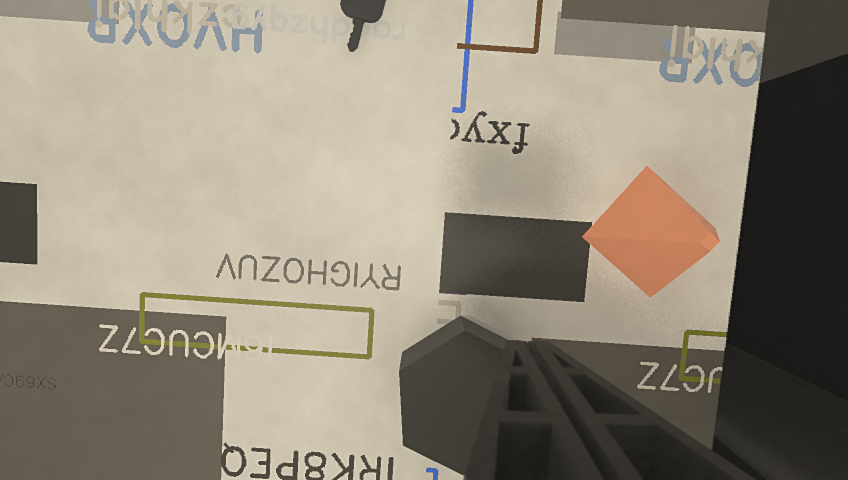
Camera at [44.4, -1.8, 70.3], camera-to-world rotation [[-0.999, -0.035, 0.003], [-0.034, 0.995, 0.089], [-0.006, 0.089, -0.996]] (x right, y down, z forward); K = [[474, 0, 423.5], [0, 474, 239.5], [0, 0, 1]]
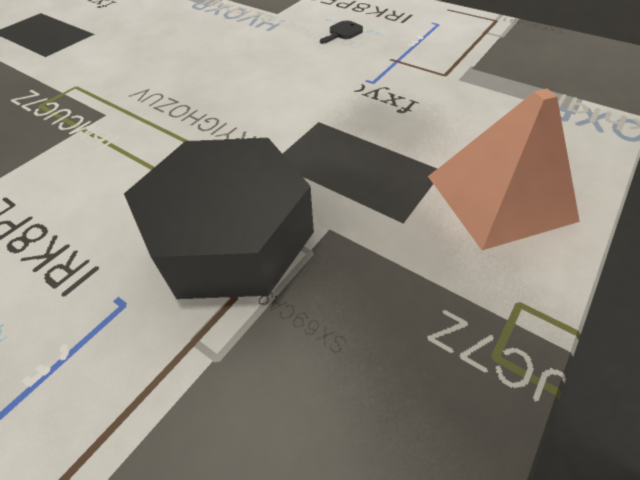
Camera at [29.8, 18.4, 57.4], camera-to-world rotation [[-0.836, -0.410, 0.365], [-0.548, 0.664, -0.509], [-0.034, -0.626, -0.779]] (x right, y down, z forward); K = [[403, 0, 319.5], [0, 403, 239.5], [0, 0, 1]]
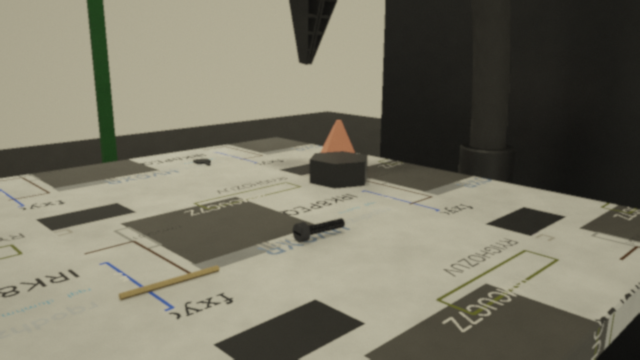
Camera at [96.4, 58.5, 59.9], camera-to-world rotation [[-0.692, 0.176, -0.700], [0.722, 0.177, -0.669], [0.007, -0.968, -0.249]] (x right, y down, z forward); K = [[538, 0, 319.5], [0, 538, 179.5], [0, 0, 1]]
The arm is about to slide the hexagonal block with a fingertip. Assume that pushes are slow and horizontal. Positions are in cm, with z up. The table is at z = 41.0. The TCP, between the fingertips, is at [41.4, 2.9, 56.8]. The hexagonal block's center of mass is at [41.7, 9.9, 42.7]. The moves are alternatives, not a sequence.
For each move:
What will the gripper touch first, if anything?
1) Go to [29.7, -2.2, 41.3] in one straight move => The pyramid
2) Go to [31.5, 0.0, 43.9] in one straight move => The pyramid
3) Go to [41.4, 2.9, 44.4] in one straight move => Nothing
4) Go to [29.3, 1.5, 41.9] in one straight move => The pyramid
